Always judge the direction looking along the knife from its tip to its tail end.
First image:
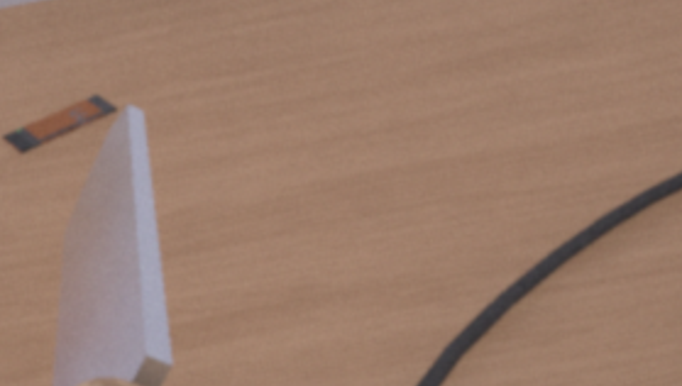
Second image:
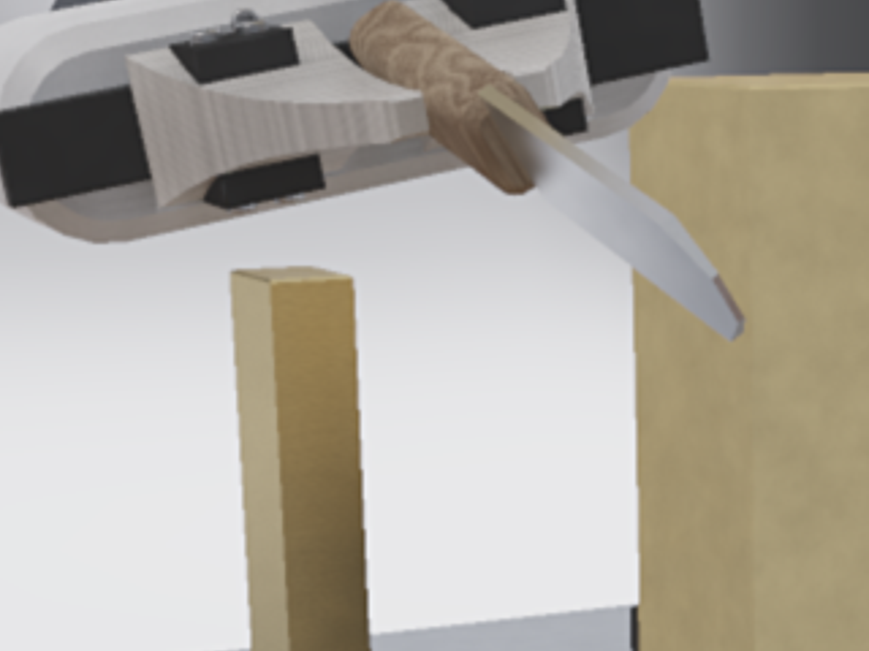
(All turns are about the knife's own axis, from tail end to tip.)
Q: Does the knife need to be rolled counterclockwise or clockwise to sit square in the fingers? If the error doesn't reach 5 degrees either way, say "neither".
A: Clockwise
